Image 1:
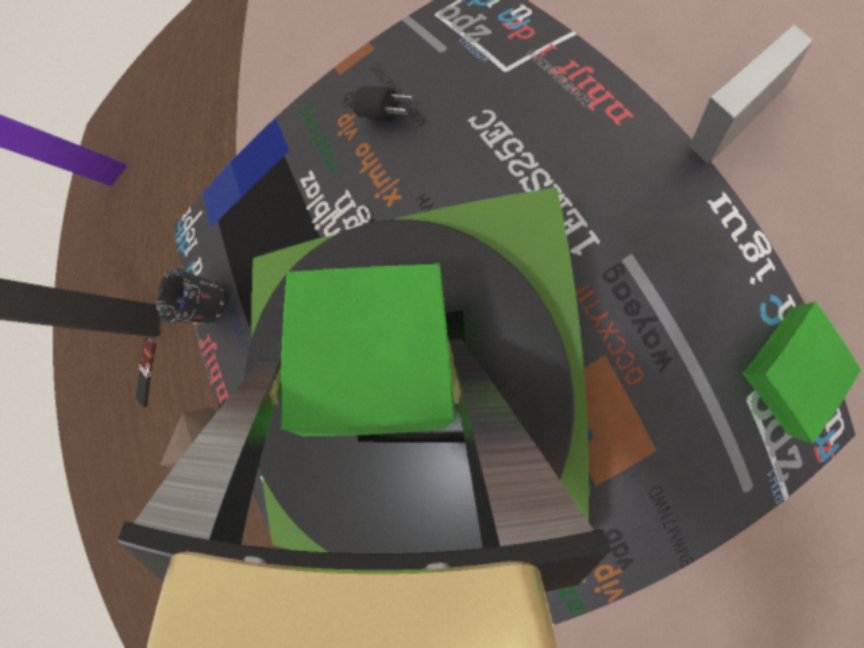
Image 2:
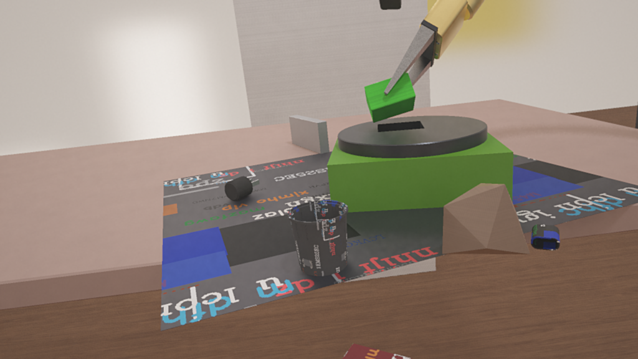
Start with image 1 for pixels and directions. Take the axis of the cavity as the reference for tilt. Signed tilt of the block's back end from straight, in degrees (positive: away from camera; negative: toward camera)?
-26°
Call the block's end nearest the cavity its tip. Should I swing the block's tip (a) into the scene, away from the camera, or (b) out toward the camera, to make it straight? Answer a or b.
b
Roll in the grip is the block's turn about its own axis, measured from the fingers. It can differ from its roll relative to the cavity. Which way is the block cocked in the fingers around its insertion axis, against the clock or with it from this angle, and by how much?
Against the clock, 3°
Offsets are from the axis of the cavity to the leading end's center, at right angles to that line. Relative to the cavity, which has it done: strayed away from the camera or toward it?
away
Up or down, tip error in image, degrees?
Down 14°
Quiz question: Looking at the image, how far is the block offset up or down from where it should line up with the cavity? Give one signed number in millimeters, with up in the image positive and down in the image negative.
+7.0 mm
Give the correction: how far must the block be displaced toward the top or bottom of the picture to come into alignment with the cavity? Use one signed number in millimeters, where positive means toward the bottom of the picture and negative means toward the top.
+7.0 mm
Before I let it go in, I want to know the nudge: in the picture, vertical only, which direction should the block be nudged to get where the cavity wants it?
Down
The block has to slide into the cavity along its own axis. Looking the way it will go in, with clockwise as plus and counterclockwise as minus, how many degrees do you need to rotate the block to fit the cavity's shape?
+3°
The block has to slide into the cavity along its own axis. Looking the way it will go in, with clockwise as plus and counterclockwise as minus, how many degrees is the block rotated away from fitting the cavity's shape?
-3°
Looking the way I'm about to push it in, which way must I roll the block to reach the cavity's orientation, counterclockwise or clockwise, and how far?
Clockwise, 3°.
